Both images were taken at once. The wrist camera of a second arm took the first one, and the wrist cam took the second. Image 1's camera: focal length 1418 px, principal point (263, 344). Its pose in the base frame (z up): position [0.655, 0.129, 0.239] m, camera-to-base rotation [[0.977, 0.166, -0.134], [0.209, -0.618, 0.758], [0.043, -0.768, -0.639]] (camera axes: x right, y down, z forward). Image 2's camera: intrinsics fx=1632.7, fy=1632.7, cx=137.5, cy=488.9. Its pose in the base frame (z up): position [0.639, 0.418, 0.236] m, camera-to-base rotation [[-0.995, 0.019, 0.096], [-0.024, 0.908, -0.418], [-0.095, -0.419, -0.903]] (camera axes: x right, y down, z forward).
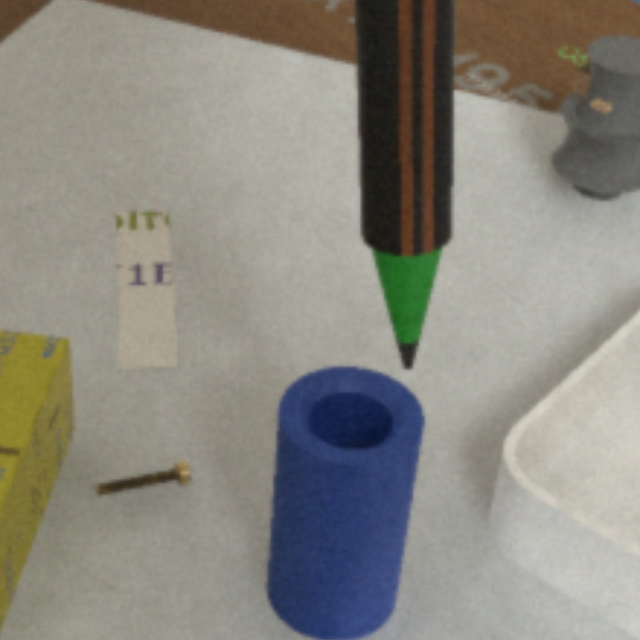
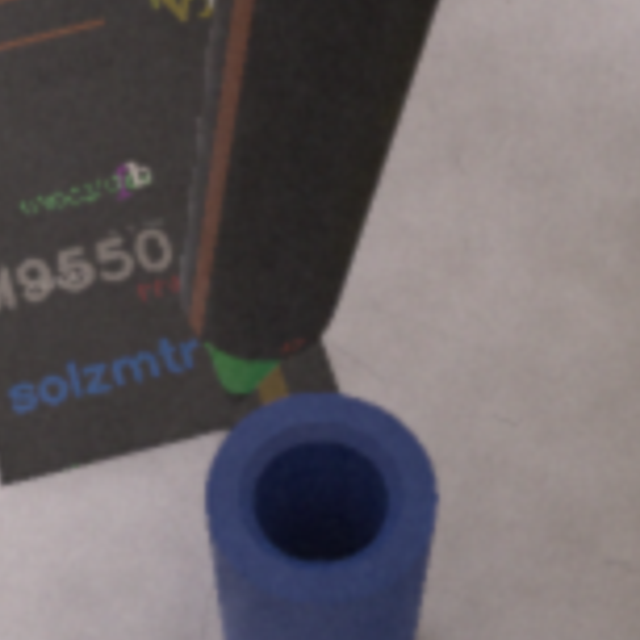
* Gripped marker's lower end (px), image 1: (408, 367)
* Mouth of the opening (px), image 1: (351, 413)
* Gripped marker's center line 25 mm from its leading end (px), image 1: (406, 249)
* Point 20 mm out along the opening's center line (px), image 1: (360, 334)
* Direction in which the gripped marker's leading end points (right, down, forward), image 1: [0.06, 0.84, 0.54]
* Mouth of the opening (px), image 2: (320, 495)
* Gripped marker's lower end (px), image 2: (234, 398)
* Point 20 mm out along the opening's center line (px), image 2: (321, 420)
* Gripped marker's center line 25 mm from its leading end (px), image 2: (256, 302)
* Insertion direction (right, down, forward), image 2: [0.10, 0.42, 0.90]
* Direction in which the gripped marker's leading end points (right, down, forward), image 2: [-0.03, 0.33, 0.94]
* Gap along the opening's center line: 17.7 mm
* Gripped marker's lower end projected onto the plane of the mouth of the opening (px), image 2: (240, 465)
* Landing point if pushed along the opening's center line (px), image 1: (398, 437)
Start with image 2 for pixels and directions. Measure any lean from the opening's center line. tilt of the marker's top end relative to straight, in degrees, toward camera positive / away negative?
+6°
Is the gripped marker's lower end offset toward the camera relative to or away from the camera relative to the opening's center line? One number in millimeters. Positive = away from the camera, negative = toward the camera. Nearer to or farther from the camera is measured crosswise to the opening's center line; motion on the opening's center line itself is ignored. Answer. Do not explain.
4.5
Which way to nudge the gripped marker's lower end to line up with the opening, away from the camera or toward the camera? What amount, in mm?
4.5 mm toward
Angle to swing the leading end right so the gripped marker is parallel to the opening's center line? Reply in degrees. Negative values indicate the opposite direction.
7
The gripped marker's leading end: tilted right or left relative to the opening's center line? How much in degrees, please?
7° left
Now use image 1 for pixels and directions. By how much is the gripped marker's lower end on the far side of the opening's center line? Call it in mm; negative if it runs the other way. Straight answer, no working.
-4.9
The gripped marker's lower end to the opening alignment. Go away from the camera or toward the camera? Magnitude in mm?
4.9 mm away
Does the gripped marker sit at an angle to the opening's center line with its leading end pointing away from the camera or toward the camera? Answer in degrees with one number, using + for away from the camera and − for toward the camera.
-6
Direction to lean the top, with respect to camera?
Toward the camera.
